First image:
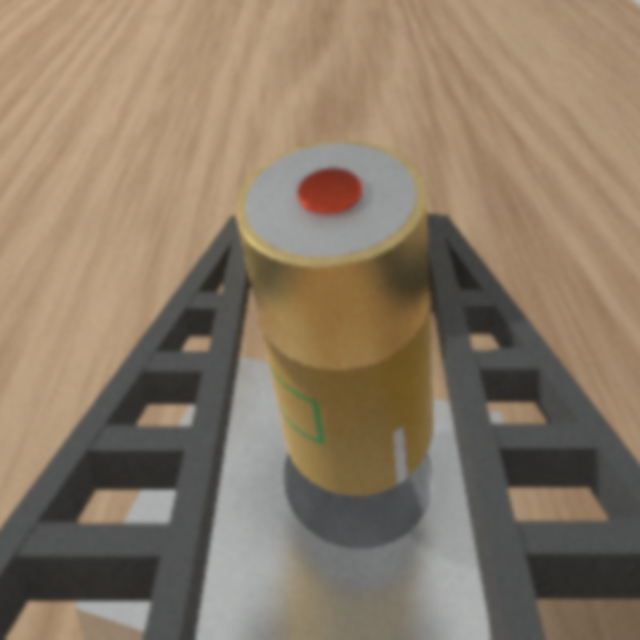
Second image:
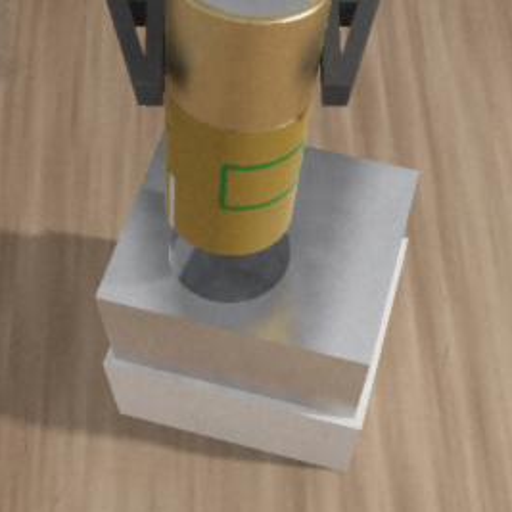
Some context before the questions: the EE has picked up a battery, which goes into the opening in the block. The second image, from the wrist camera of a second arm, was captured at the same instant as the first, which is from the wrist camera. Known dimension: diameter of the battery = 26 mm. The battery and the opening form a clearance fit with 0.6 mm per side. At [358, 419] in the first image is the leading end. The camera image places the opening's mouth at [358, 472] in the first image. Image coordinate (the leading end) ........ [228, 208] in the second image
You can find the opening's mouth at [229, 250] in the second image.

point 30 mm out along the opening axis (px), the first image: [358, 345]
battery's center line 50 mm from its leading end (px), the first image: [330, 194]
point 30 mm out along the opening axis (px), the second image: [226, 154]
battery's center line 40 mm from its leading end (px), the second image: [244, 27]
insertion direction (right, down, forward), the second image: [-0.01, 0.38, 0.93]
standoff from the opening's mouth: 13.8 mm
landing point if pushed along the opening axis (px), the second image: [229, 248]
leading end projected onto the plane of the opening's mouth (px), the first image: [358, 474]

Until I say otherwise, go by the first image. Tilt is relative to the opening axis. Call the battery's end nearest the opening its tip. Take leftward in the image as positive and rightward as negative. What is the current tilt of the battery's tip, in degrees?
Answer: -5°

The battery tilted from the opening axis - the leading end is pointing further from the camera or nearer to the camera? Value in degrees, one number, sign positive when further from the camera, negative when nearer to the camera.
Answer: 7
